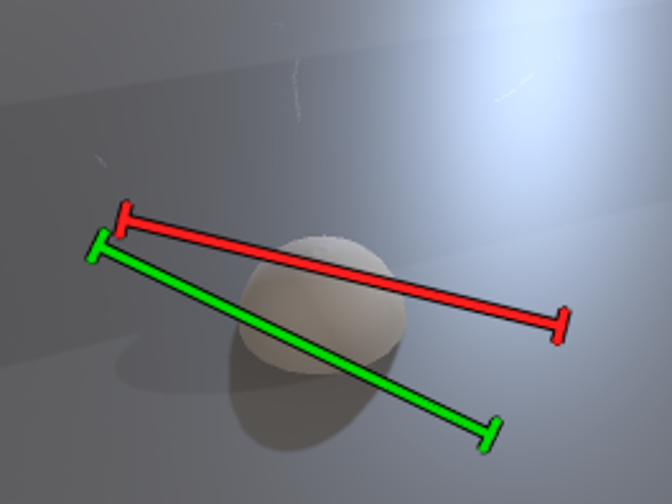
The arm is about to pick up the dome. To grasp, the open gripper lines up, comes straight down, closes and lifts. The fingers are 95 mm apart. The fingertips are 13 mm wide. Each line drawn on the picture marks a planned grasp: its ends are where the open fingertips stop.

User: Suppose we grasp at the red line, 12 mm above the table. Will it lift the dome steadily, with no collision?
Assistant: No
